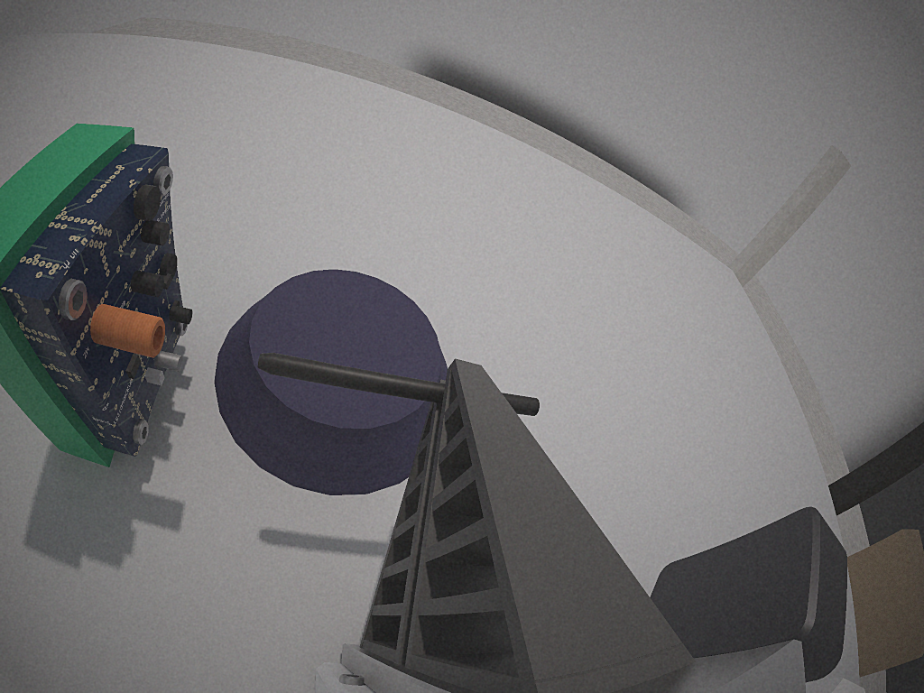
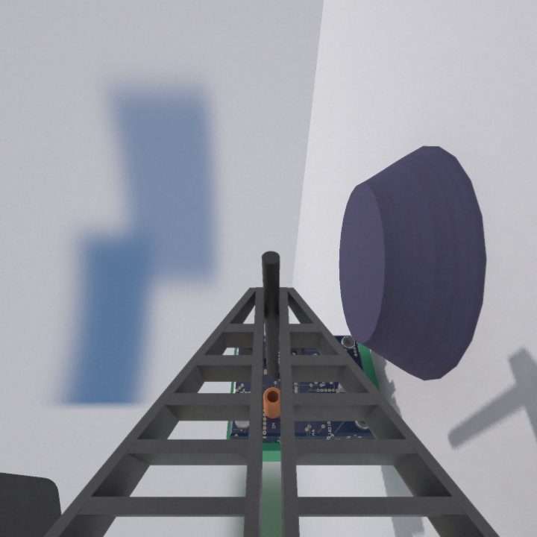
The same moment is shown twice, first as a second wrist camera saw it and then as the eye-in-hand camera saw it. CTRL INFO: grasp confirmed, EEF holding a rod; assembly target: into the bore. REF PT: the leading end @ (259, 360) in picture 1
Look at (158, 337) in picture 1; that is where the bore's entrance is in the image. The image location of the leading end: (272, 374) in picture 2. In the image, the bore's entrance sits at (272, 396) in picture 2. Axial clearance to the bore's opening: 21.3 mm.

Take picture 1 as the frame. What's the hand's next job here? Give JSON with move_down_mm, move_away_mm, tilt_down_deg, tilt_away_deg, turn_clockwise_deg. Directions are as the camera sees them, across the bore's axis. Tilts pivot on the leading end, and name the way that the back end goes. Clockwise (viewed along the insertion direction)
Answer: {"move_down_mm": -0.1, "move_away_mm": 0.3, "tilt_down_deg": 1, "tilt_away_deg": 0, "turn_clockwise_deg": 0}

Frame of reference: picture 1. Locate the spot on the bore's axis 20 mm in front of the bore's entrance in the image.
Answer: (253, 359)

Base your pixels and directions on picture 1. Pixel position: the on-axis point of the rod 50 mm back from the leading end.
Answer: (504, 402)

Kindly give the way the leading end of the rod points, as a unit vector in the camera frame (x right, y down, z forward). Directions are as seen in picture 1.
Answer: [-0.93, -0.19, -0.33]

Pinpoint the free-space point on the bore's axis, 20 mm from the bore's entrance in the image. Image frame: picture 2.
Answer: (273, 375)

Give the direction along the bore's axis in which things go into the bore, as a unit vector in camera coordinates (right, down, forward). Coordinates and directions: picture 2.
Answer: [0.00, 0.69, 0.73]

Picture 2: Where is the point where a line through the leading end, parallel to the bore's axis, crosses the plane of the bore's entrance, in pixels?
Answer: (272, 397)

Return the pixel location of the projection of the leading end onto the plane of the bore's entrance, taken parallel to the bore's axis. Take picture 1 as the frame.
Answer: (157, 338)
